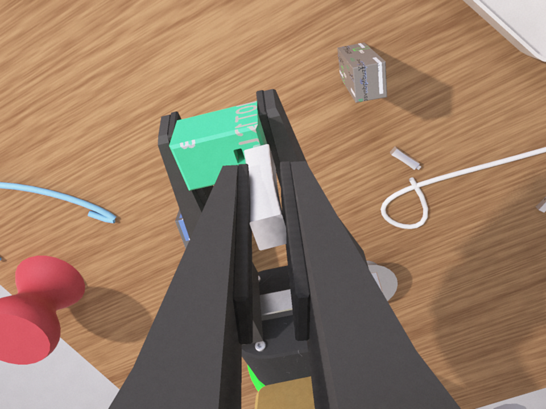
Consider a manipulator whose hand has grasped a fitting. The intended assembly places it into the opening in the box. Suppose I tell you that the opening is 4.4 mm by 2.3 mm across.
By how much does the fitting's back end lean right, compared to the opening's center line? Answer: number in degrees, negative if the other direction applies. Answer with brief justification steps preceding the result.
Tip at [258, 151]
30 mm back along its center line: [268, 220]
If it were straight, that would be at [261, 222]
The difference has a component of 7.1 px right
At about 4.8 px/mm, that's 7.1 / 4.8 = 1.5 mm
Its back end leans asin(1.5 / 30) = 3° that way, so its tip points left
=> 3

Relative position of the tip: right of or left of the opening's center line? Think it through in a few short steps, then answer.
Tip at [258, 151], opening at [239, 156]
Gap along the axis ≈ 0.2 mm
Pushed straight in, it lands at [258, 150]
Its miss has a component of 19.1 px right
Scale that way ≈ 3.75 px/mm
Offset = 19.1 / 3.75 = 5.1 mm
=> Right

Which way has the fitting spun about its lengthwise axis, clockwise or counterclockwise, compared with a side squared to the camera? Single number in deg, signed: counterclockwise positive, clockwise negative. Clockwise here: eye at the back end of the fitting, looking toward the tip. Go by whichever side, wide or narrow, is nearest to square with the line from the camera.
8

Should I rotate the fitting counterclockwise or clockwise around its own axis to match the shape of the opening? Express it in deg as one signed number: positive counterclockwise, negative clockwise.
-1

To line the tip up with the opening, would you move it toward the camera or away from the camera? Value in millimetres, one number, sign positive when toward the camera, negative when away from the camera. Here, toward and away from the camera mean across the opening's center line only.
-1.7

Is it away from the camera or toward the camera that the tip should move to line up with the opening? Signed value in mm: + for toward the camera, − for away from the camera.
-1.7

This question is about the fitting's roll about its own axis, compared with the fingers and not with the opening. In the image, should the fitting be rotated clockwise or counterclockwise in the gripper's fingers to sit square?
clockwise
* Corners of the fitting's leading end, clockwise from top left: [252, 145], [260, 143], [264, 156], [257, 158]
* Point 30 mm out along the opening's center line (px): [237, 227]
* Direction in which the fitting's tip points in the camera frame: [-0.10, -0.59, 0.80]
